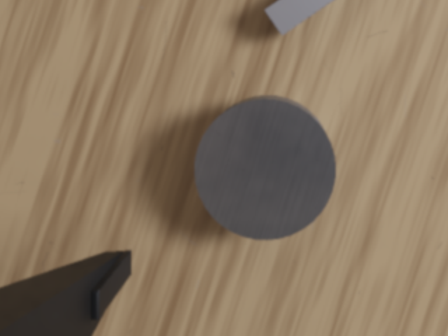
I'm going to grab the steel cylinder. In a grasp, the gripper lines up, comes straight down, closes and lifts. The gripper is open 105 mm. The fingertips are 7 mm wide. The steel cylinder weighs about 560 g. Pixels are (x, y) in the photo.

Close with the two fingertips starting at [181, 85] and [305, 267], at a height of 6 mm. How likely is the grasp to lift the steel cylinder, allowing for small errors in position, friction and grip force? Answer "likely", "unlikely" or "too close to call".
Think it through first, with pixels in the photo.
Way in: clear.
The fingers overlap it by 17 mm from their tips.
Width at the pads: 59 mm
Once gripped, the pads press on it about 20° from head-on.
Weight: about 560 g
Center of mass: [266, 164], 13 mm horizontally from the middle of where it's gripped
The pads can hold that.
Answer: likely
